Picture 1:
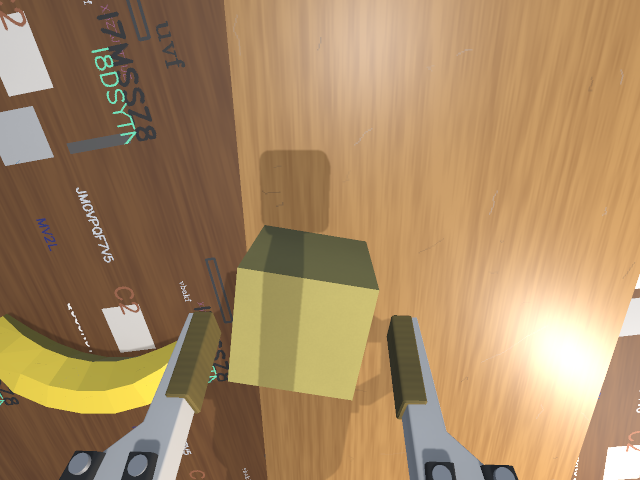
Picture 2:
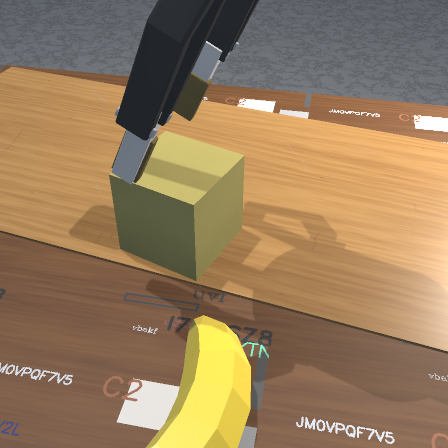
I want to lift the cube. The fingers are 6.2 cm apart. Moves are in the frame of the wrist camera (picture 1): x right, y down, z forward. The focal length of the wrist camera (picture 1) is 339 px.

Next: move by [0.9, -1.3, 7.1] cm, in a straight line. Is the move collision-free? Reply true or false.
false
